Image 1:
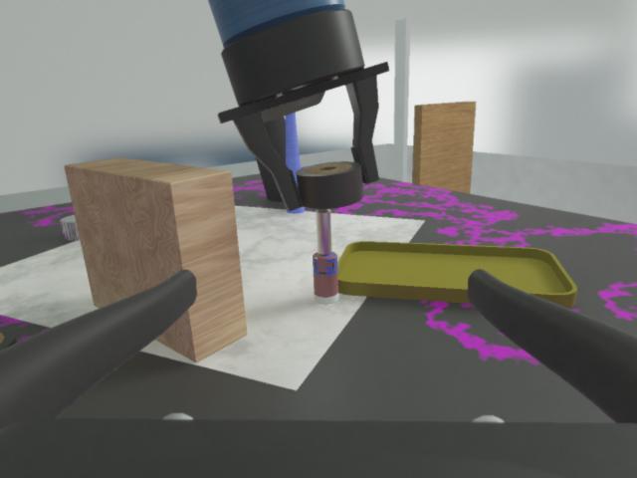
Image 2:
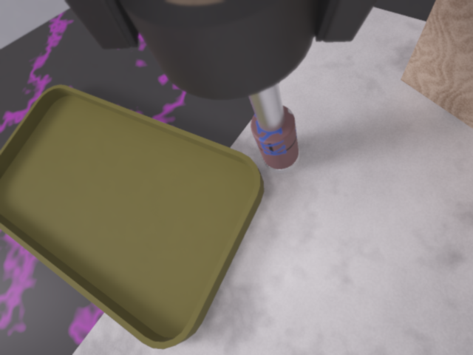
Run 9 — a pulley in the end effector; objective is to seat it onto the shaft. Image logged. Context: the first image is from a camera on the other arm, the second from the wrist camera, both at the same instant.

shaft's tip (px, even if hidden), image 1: (323, 208)
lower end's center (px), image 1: (331, 200)
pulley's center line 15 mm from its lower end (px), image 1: (329, 177)
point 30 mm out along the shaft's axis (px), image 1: (321, 162)
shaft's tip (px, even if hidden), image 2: (255, 61)
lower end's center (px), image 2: (232, 34)
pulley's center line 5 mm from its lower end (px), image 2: (229, 17)
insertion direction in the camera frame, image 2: [0.26, 0.32, 0.91]
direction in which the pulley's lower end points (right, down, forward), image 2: [0.17, 0.34, 0.93]
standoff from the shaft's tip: 0.0060 m
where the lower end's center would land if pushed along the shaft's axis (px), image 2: (238, 51)
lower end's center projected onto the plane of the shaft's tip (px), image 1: (332, 209)

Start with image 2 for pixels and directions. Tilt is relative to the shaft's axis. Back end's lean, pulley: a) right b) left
a

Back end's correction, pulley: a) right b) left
b

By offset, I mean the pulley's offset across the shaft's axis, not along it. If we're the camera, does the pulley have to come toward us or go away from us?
toward us

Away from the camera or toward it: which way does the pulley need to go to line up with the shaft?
toward
